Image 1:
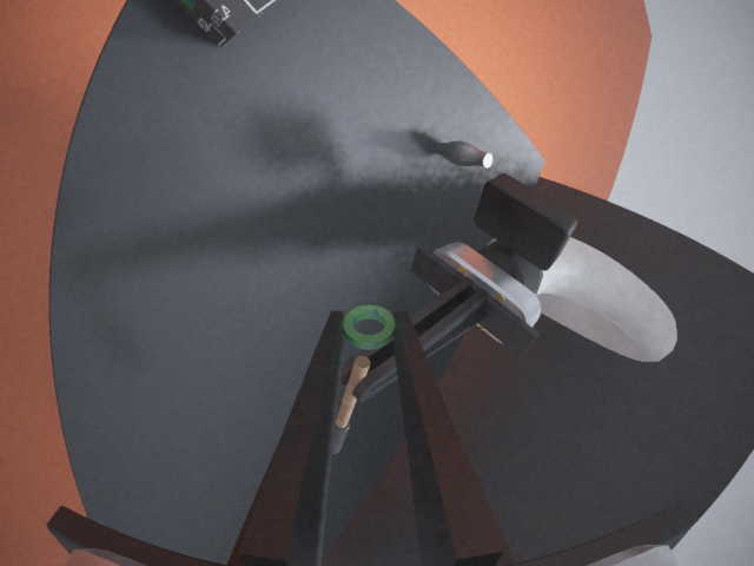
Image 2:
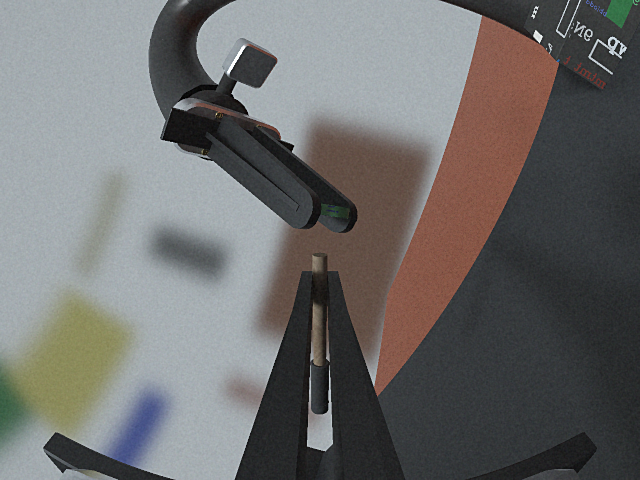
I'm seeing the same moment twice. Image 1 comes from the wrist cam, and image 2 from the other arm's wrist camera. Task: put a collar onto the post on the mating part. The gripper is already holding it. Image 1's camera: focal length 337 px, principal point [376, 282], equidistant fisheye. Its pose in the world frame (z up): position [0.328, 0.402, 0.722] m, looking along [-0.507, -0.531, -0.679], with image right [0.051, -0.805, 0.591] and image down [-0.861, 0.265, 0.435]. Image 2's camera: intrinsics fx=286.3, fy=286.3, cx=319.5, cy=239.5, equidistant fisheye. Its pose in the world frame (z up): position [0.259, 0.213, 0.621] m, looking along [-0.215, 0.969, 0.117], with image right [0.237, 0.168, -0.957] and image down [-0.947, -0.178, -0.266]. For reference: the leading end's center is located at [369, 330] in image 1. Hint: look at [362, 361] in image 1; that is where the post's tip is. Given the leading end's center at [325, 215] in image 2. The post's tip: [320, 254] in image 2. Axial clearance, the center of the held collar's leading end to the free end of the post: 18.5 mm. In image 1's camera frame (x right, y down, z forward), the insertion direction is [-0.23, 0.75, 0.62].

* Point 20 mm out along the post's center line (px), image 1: [372, 332]
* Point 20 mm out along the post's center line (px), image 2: [320, 211]
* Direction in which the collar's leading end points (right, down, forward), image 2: [-0.15, 0.98, 0.08]
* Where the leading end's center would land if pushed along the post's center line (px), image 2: [325, 255]
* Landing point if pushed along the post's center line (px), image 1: [360, 357]
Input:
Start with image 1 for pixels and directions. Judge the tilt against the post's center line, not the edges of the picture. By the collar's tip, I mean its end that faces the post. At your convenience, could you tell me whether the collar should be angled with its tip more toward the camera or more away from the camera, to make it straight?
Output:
Toward
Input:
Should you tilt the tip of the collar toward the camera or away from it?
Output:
toward
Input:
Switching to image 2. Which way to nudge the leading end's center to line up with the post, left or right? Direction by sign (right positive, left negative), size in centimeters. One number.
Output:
-0.24
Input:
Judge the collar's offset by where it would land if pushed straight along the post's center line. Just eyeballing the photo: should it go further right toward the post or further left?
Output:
It should go further left.
